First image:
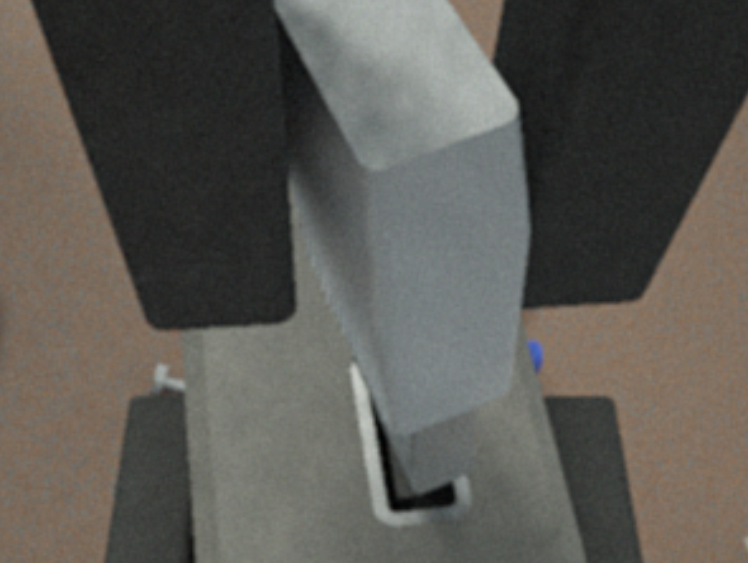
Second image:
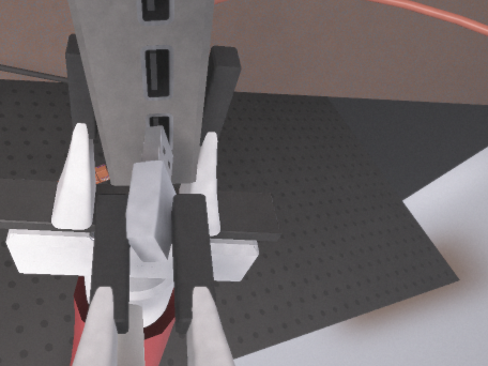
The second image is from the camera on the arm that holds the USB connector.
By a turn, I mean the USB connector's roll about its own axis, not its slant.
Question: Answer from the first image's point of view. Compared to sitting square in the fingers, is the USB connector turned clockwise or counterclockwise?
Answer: Counterclockwise
